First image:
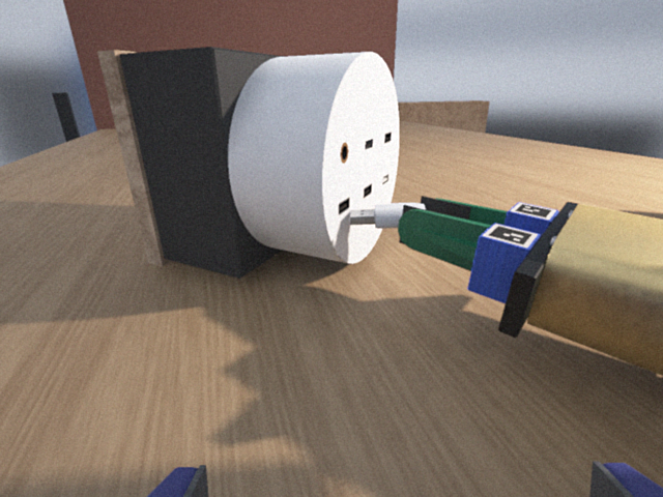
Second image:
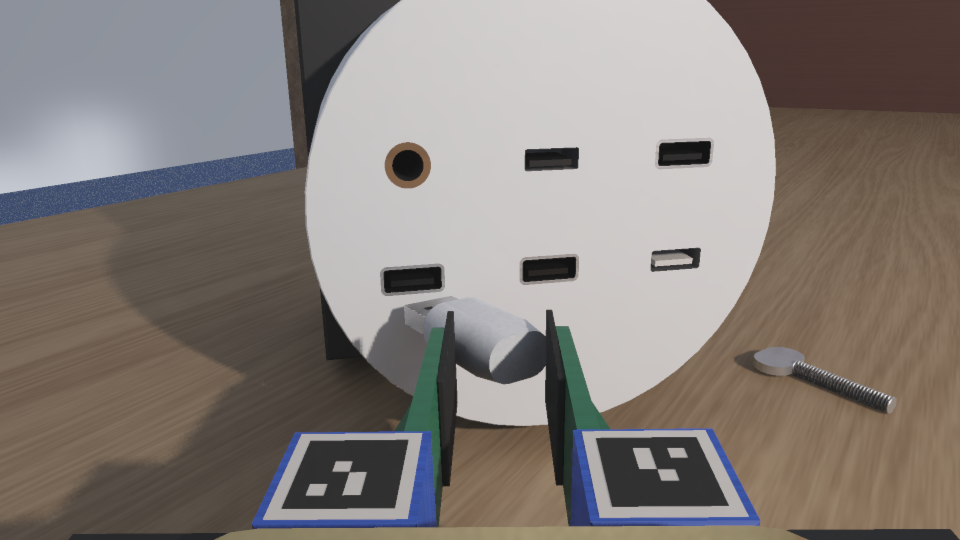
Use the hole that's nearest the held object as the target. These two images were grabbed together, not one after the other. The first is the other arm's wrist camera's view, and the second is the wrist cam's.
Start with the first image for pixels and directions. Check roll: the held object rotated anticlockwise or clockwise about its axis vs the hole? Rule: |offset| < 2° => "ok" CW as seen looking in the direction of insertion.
ok

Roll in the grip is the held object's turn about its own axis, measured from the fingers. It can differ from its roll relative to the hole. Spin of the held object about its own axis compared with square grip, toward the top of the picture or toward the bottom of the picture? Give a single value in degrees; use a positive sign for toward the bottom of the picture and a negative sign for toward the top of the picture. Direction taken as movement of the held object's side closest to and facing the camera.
1

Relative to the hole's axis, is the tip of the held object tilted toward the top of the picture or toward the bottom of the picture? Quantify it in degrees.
10° down

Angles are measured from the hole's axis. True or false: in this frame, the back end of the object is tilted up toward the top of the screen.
True

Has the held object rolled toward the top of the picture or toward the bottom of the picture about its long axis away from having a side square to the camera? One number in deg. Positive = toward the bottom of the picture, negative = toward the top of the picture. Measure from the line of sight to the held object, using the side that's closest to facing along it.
18

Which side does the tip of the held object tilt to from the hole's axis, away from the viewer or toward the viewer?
toward

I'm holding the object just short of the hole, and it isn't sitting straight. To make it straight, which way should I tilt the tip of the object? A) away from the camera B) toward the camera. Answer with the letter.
A

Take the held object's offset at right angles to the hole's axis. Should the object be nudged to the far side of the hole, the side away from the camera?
No

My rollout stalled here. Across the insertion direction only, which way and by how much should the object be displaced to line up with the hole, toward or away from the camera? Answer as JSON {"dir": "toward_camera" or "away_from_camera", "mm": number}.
{"dir": "toward_camera", "mm": 5.0}

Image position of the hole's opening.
[344, 205]

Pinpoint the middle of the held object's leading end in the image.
[350, 217]

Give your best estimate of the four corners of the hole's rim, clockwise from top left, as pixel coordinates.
[338, 204], [349, 197], [349, 207], [338, 214]

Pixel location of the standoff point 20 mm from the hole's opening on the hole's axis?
[383, 211]

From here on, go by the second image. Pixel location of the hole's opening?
[412, 279]

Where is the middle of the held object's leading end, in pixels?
[428, 309]

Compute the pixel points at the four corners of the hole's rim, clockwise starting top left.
[383, 270], [441, 266], [441, 288], [384, 293]

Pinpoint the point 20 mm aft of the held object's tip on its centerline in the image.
[474, 333]

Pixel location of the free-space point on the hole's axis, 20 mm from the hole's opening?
[424, 312]

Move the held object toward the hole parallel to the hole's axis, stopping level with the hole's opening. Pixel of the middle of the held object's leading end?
[427, 306]

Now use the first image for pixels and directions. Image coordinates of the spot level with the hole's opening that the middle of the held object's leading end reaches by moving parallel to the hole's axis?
[346, 216]
